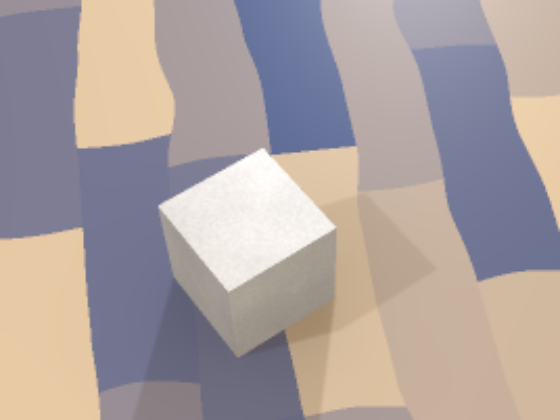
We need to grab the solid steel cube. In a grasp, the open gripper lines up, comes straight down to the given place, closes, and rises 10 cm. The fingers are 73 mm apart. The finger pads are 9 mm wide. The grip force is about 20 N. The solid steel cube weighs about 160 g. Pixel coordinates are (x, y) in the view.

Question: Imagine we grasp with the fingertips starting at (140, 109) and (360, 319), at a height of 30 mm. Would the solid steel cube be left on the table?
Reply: Yes
